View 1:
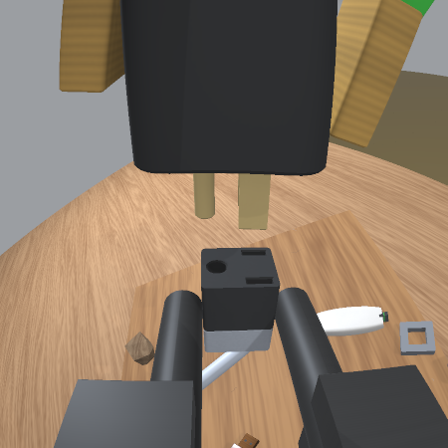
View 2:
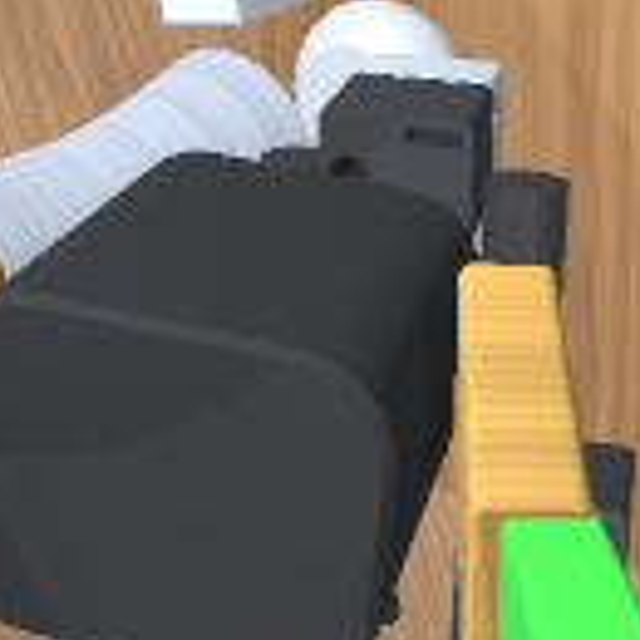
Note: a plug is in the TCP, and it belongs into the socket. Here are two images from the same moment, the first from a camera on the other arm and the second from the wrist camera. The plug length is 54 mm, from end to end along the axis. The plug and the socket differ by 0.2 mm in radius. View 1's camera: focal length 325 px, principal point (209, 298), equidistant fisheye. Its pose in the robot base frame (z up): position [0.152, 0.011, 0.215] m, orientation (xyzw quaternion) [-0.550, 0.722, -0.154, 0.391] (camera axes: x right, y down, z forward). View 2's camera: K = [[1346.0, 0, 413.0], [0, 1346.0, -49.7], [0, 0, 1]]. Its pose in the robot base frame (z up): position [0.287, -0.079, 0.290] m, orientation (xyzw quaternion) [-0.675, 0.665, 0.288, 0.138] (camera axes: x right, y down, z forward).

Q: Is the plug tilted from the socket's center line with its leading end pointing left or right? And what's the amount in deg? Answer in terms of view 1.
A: 0°

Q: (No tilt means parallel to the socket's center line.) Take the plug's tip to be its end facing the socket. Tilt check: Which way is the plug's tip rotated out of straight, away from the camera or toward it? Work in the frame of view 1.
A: The tip is rotated 3° toward the camera.

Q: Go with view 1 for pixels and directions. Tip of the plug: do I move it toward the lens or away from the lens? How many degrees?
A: Away from the lens, 3°

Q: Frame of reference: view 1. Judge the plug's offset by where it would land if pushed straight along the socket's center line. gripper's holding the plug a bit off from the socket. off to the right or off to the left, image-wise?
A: to the left

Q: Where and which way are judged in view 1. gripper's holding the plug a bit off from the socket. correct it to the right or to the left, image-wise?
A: to the right

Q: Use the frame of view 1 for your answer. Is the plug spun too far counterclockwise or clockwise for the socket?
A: Clockwise

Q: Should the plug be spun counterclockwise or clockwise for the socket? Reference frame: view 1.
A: Counterclockwise

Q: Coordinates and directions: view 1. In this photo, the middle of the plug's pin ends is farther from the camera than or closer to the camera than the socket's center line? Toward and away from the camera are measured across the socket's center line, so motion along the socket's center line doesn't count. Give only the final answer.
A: Closer
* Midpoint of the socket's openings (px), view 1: (238, 266)
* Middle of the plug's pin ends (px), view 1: (229, 216)
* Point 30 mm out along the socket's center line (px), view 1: (241, 159)
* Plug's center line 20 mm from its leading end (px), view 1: (230, 133)
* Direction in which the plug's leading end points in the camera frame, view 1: [0.02, 0.77, 0.64]
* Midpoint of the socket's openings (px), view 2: (392, 182)
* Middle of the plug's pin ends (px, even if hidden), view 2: (335, 248)
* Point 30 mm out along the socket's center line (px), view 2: (325, 288)
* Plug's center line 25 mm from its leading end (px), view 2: (266, 342)
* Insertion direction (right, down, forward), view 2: [0.22, -0.21, 0.95]
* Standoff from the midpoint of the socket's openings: 16.4 mm
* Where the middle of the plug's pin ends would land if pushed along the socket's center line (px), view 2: (371, 194)
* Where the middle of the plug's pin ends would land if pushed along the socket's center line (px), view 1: (228, 270)
